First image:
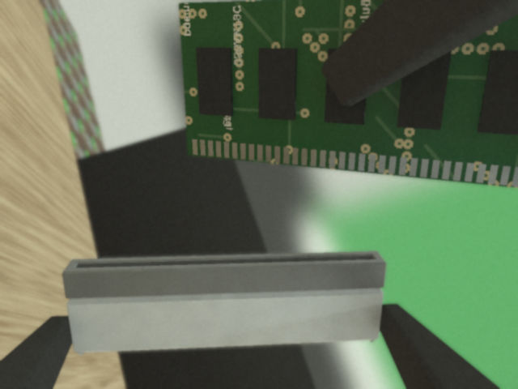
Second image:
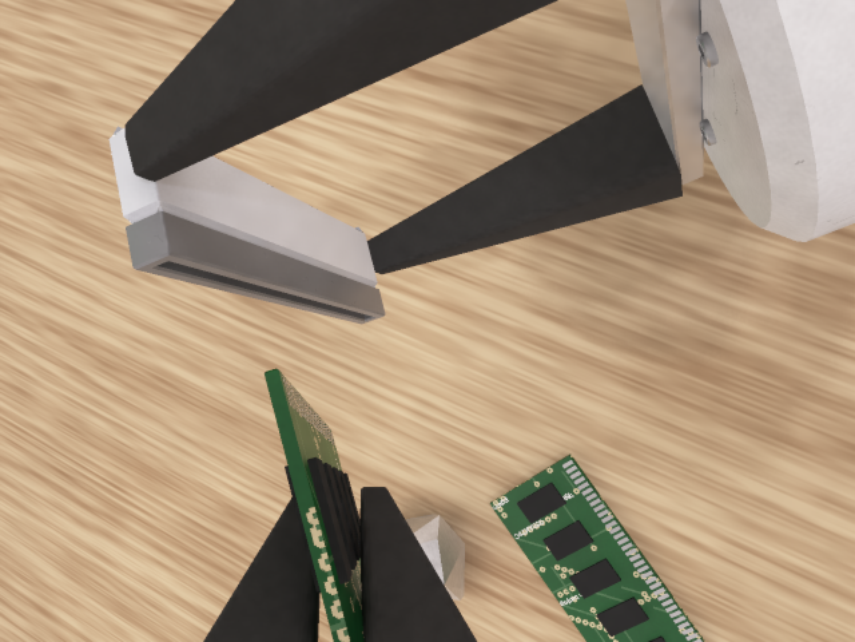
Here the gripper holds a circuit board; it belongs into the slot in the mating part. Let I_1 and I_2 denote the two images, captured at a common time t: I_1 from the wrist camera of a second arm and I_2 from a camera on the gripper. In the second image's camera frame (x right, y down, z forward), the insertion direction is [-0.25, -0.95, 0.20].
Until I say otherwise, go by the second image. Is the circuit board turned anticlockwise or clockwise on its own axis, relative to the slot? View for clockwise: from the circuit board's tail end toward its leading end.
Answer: Clockwise
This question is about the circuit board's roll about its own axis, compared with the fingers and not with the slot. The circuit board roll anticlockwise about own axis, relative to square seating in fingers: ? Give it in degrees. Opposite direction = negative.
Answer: 4
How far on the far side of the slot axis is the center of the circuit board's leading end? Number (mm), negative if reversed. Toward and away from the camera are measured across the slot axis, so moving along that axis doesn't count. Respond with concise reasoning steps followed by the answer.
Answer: The second image: leading end at (307, 408), slot at (290, 298)
The first image: leading end at (344, 169), slot at (228, 260)
Let g be the gap along the axis, d the offset away from the second image's camera, and s the offset to the right in the second image
s ≈ -1.3 mm
In the second image it looks 17.4 mm out along the axis: 0.96 g + 0.28 d = 17.4
In the first image it looks 24.4 mm across the axis (right is positive): -0.87 d - 0.48 s = 24.4
Solving: g = 26.1 mm, d = -27.3 mm
Answer: -27.3
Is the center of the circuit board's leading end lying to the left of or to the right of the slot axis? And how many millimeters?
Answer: Left, 1.3 mm
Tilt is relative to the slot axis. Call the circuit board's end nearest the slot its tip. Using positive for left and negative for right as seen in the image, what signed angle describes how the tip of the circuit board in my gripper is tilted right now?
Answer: 2°
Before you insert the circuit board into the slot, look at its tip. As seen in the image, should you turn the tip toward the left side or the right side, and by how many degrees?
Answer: The right side, 2 degrees
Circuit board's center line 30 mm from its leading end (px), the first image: (354, 14)
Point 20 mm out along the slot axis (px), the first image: (227, 183)
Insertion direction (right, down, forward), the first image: [-0.01, 0.95, 0.32]
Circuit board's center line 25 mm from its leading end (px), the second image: (350, 568)
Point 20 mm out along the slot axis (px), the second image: (312, 395)
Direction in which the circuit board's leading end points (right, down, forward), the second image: [-0.29, -0.94, 0.20]
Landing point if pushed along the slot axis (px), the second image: (272, 254)
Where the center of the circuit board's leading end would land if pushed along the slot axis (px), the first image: (336, 281)
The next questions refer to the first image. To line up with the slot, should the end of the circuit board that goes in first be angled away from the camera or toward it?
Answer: toward
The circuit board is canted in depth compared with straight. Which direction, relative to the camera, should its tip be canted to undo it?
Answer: Toward the camera
